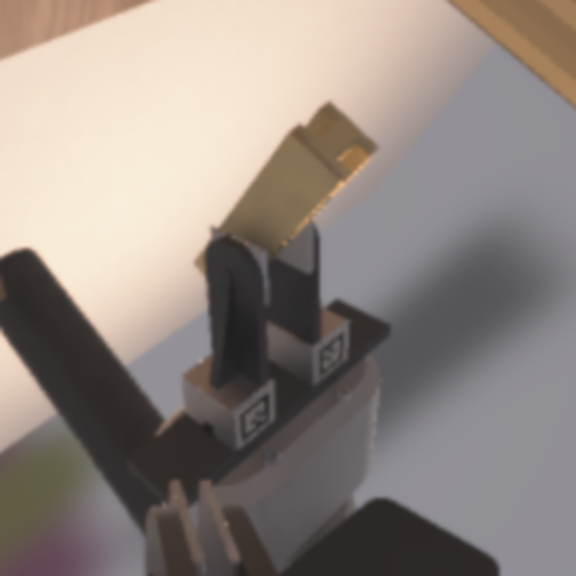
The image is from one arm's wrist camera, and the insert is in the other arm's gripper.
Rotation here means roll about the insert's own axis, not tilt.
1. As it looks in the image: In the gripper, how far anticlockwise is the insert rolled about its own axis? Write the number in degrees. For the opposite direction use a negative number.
6.9

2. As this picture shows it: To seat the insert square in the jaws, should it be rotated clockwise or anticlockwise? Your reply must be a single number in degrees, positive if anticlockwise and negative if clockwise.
-6.9
